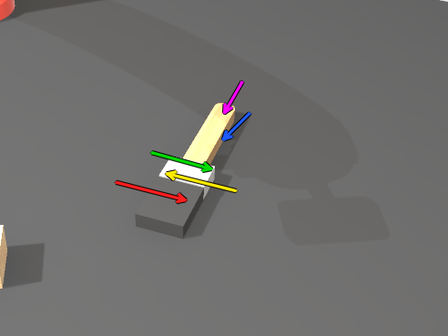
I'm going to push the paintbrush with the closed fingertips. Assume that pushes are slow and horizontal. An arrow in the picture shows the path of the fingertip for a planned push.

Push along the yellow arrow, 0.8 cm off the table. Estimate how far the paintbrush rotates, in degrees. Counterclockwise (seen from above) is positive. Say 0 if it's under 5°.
-29
